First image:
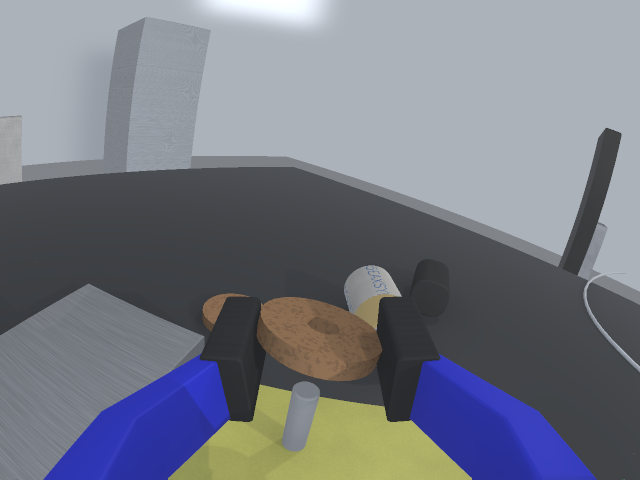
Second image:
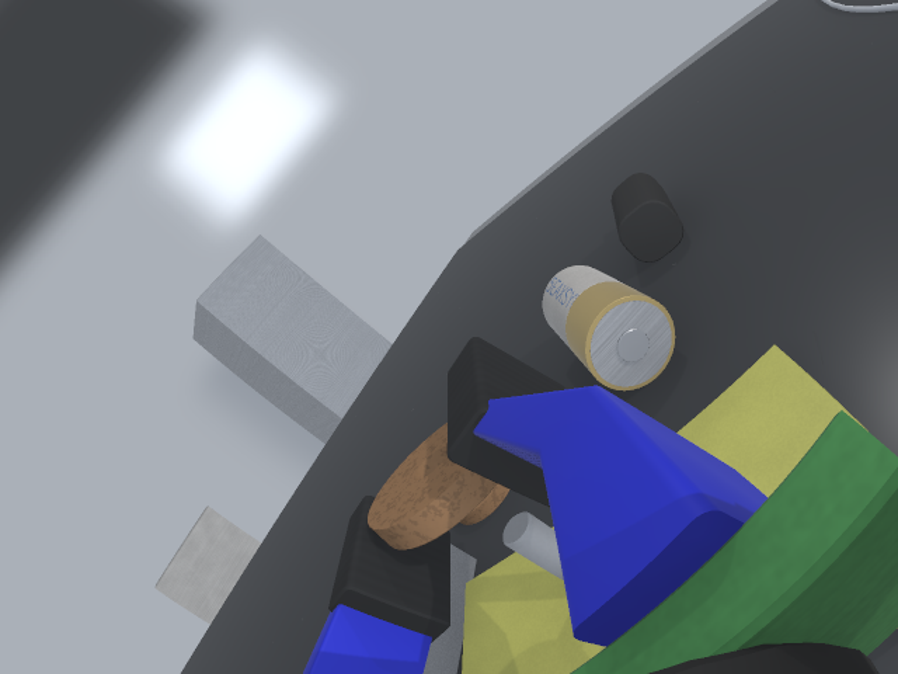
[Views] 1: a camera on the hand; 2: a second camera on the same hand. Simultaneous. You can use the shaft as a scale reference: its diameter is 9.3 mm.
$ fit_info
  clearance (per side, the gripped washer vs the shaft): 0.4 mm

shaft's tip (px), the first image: (306, 389)
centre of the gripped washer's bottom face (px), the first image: (316, 343)
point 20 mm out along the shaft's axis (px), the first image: (317, 343)
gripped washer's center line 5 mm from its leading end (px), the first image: (321, 329)
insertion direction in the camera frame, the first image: [-0.19, 0.92, 0.34]
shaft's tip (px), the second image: (515, 527)
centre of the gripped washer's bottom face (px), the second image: (451, 483)
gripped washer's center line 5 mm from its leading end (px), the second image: (436, 467)
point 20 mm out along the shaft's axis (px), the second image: (450, 483)
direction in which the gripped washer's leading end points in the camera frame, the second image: [0.66, 0.74, 0.12]
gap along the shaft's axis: 19 mm
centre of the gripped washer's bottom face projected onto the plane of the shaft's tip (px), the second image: (514, 526)
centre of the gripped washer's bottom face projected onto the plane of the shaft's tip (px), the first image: (306, 388)
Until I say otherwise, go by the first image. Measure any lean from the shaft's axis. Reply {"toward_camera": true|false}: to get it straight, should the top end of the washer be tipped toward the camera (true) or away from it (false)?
{"toward_camera": true}
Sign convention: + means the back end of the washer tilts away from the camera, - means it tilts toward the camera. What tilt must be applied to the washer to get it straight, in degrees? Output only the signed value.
-9.3
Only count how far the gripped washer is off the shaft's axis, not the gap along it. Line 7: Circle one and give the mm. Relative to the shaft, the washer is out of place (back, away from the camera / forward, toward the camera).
Back, away from the camera, 1 mm
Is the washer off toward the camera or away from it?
away
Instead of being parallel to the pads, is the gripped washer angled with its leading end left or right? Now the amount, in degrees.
left, 16.7°
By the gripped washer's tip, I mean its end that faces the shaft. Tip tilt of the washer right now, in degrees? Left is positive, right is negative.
+4.9°
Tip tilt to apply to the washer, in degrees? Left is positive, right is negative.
-4.9°
